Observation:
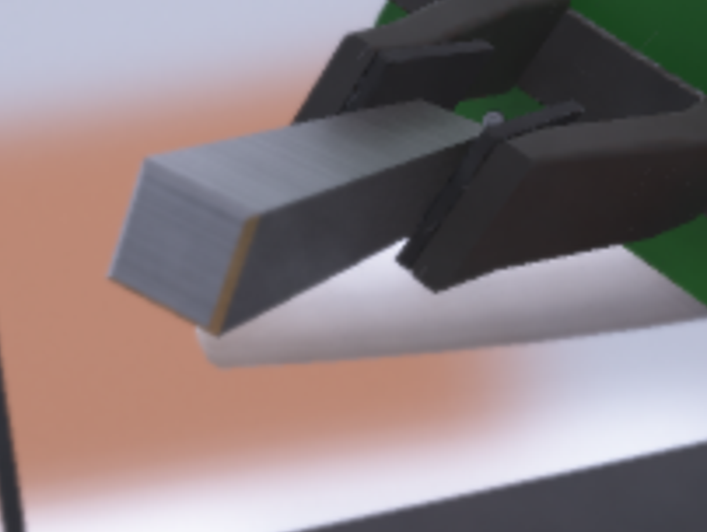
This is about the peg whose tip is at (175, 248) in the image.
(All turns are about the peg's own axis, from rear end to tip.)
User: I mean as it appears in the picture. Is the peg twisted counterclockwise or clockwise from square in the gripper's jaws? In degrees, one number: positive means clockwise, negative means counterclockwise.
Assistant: -13

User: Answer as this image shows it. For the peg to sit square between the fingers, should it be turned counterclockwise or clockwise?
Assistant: Clockwise

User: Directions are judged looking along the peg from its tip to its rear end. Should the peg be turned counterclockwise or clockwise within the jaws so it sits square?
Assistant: Clockwise

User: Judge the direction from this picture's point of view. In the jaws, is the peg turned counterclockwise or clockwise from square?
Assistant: Counterclockwise
